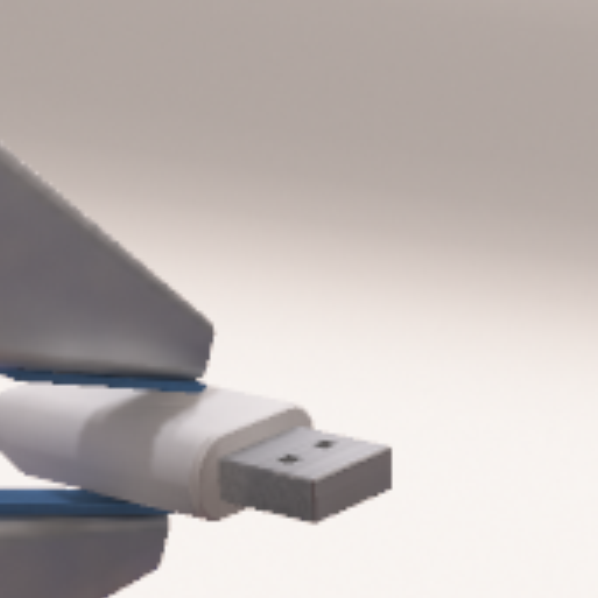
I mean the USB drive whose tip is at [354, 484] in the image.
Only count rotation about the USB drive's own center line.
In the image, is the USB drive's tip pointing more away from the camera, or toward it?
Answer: Toward

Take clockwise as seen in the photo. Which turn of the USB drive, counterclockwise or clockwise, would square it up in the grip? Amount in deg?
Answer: 18° clockwise

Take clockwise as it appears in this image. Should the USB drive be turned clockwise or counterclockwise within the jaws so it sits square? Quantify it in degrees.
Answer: 18° clockwise
